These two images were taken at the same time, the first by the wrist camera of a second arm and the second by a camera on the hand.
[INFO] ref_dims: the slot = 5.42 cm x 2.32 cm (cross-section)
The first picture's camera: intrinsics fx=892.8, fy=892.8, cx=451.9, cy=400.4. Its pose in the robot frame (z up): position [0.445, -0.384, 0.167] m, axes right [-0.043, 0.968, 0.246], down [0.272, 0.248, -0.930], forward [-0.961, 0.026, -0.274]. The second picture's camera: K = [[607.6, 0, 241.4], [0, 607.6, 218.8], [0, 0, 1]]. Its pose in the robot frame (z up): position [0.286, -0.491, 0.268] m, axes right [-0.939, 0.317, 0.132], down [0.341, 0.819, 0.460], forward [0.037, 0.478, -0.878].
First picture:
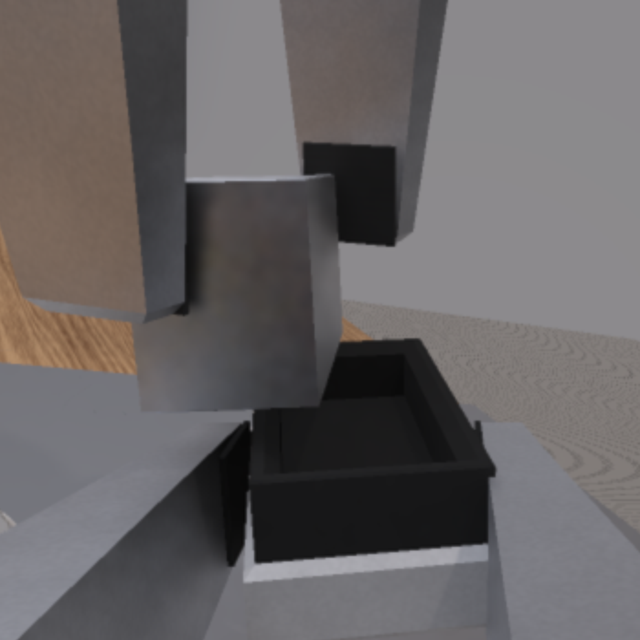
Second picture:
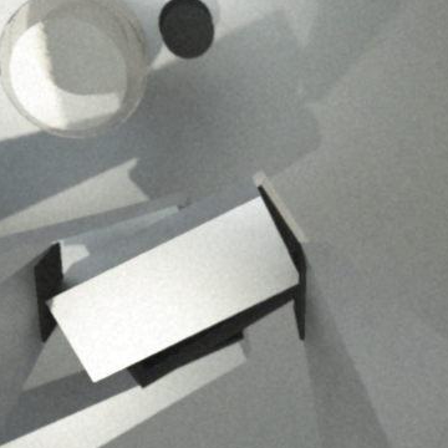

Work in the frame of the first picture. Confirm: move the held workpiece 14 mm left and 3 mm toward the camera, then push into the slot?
Not yet. That move goes the wrong way. Swing the held workpiece's tail end 4.8° toward the camera, pivoting on its leading end. Turn it 7.3° counterclockwise, as seen from its tail end. Shift the held workpiece 14 mm right and 3 mm toward the camera. Then slide it straight in.
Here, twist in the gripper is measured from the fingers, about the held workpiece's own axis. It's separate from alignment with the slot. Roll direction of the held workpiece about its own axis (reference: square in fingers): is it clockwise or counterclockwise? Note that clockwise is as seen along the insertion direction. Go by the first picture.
Counterclockwise
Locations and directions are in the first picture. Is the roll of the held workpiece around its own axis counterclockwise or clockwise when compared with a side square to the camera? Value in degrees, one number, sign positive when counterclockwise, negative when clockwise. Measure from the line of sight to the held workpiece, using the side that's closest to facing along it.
-9.1
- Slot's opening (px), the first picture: (354, 393)
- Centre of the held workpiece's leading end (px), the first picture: (261, 365)
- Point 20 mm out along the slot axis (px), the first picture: (350, 266)
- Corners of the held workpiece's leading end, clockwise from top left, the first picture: (141, 413), (221, 336), (342, 333), (318, 408)
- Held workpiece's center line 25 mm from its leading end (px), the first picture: (249, 200)
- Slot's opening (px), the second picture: (199, 296)
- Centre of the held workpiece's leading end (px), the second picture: (179, 255)
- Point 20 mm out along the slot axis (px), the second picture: (193, 328)
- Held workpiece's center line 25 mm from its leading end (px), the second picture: (175, 286)
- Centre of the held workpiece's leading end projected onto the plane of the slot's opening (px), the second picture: (181, 250)
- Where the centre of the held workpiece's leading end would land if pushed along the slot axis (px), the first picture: (262, 391)
